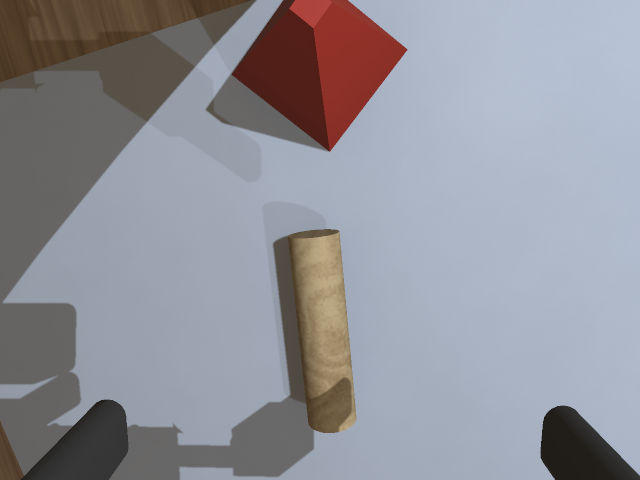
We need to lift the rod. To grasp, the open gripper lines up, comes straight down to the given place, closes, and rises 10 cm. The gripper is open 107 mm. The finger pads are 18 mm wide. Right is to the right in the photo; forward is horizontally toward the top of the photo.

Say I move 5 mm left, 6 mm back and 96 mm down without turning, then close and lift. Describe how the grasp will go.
It slips out of the fingers as they lift.

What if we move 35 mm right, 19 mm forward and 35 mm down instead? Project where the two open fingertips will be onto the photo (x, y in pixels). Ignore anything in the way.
(276, 318) and (605, 320)

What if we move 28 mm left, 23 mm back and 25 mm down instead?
(83, 448) and (411, 454)

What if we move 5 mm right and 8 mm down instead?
(161, 412) and (546, 417)
